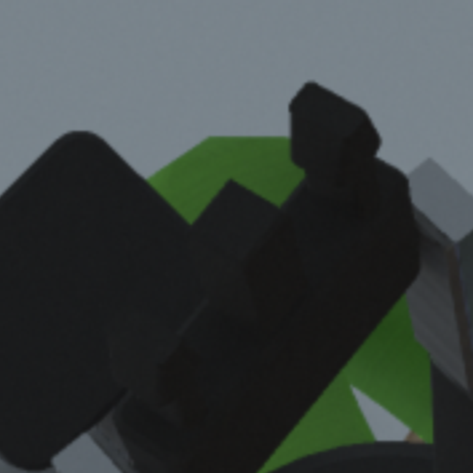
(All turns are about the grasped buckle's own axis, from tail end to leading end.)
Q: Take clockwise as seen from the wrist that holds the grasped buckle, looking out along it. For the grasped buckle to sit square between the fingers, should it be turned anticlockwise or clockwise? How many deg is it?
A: 13.4 degrees anticlockwise

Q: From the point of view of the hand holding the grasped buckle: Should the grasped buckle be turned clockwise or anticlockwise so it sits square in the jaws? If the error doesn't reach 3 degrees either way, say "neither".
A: anticlockwise

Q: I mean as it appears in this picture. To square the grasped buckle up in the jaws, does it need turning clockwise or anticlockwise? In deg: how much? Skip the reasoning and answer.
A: 13.4 degrees clockwise
